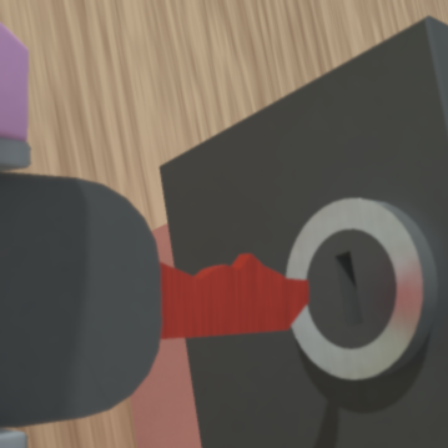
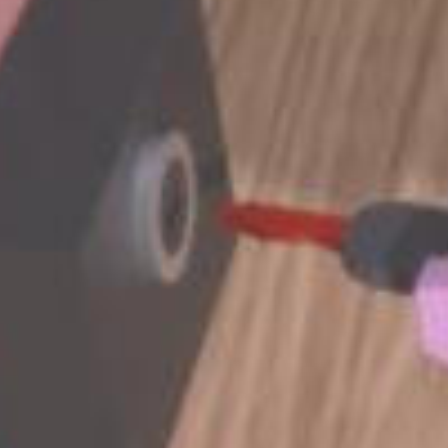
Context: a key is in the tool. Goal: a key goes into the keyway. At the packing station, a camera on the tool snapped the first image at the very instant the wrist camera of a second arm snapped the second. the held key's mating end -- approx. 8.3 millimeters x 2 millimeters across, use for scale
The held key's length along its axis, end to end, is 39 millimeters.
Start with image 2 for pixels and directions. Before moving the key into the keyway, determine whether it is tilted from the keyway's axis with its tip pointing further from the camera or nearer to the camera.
nearer

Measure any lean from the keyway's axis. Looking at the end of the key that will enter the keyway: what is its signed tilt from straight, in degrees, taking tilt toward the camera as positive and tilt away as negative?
4°

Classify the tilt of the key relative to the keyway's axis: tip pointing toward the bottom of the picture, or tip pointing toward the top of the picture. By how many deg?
up, 5°

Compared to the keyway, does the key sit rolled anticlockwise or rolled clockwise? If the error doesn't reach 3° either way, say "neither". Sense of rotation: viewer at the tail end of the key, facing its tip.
clockwise

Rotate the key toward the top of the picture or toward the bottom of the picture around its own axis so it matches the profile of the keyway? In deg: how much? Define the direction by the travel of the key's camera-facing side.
down, 13°

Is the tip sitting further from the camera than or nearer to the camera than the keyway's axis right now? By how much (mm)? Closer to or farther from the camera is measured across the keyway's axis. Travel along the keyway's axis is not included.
further, 1 mm

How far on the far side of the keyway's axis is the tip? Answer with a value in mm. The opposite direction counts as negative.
1
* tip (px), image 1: [302, 291]
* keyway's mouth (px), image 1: [349, 288]
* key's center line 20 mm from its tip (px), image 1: [134, 296]
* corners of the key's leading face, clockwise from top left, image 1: [296, 280], [308, 279], [308, 302], [297, 302]
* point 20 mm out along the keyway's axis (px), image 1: [214, 288]
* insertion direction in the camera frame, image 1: [0.60, -0.01, 0.80]
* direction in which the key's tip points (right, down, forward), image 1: [0.69, -0.03, 0.72]
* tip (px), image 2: [220, 217]
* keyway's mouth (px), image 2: [174, 207]
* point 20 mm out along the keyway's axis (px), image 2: [311, 217]
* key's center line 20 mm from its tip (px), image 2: [358, 239]
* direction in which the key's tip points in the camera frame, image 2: [-0.98, -0.17, 0.05]
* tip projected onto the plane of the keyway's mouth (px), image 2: [175, 213]
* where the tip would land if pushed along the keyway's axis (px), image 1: [342, 291]
